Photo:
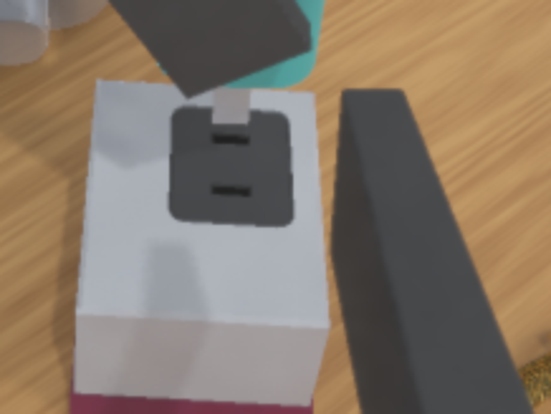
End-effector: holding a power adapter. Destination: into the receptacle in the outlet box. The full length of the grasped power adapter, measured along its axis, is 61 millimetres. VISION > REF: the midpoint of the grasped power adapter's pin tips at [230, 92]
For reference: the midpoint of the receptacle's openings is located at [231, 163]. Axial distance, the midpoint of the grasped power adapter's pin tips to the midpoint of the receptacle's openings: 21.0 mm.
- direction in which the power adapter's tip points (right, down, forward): [0.00, 0.60, 0.80]
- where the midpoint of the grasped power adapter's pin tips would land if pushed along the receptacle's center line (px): [220, 166]

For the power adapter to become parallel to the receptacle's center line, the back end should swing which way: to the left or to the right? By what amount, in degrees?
right, 2.1°

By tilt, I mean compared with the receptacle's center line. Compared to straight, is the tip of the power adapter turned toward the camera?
No

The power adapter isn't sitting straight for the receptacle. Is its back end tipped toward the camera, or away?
Toward

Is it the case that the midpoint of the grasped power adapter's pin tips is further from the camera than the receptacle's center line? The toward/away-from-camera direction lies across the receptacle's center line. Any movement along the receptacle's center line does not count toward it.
no

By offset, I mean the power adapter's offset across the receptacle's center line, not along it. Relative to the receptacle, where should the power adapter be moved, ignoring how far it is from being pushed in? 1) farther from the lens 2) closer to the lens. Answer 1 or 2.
1
